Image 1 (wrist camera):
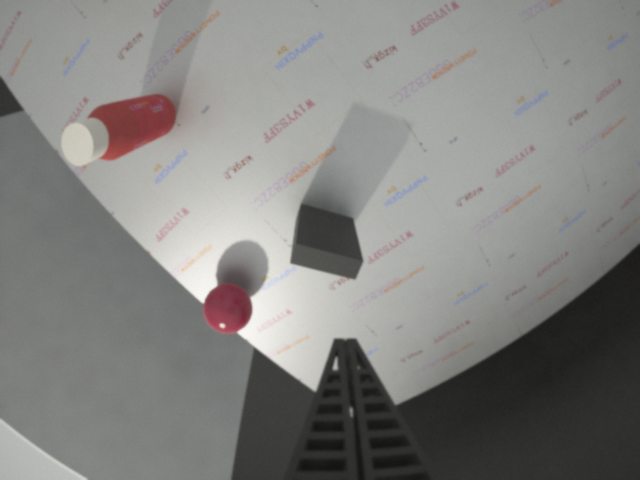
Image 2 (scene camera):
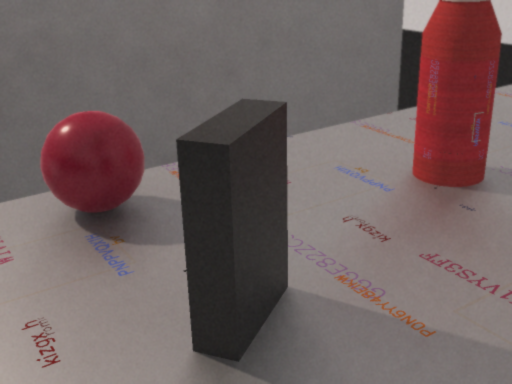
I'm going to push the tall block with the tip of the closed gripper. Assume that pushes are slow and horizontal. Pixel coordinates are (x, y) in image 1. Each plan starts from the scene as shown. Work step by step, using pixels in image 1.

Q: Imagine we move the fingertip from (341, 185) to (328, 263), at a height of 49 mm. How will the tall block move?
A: Center of mass: (325, 238)
The push is 49 mm up, and the edge of the base is 9 mm past the center of mass.
Tipping takes table friction over about 0.2, and most tables have more.
Answer: It starts to tip over.

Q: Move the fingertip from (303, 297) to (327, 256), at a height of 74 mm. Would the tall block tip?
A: Center of mass: (325, 238)
The push is 74 mm up, and the edge of the base is 10 mm past the center of mass.
Tipping takes table friction over about 0.1, and most tables have more.
Answer: Yes
